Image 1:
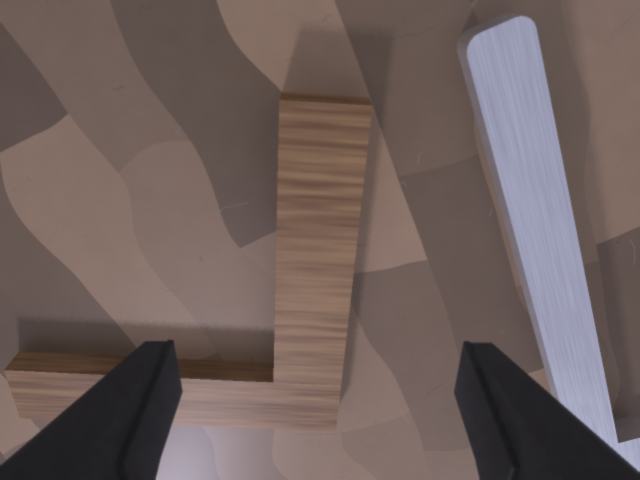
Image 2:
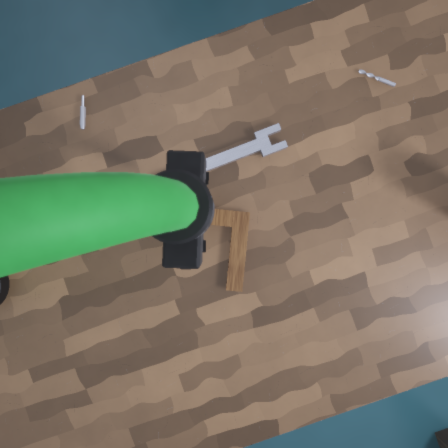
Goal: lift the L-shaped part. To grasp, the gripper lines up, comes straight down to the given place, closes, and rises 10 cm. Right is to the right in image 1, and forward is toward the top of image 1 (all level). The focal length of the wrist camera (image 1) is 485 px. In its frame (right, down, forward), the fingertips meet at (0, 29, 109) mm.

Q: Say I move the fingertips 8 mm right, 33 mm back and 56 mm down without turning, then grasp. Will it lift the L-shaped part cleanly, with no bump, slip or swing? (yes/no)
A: yes

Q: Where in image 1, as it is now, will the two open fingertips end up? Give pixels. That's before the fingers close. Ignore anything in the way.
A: (254, 325) and (429, 326)

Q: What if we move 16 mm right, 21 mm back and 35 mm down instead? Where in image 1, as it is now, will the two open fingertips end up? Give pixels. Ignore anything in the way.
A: (270, 337) and (474, 338)

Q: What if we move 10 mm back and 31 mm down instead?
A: (210, 315) and (426, 316)

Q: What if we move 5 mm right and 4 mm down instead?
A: (203, 354) and (475, 356)

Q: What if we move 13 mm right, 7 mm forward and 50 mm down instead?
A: (259, 235) and (462, 236)
